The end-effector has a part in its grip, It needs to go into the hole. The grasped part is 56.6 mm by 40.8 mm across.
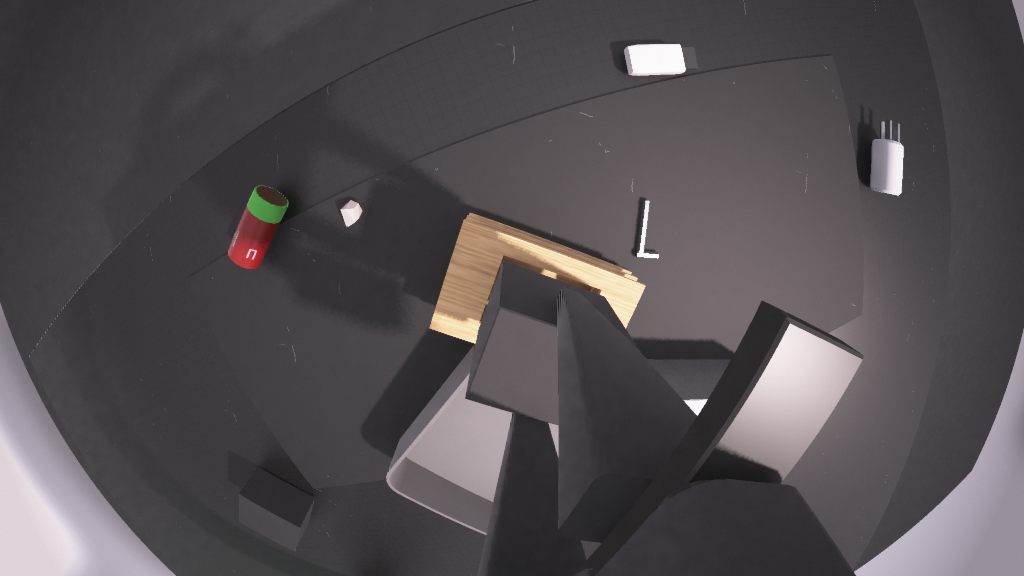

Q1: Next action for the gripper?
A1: It's lined up and straight, so push it straight in.
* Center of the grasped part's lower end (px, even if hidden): [541, 313]
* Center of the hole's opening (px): [540, 306]
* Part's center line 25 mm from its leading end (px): [544, 332]
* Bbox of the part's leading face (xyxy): [479, 261, 603, 359]
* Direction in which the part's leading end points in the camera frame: [0.00, -0.31, 0.95]
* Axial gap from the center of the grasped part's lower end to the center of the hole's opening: 9.1 mm
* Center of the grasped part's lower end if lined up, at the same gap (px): [541, 313]
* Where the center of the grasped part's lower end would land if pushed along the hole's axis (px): [539, 307]
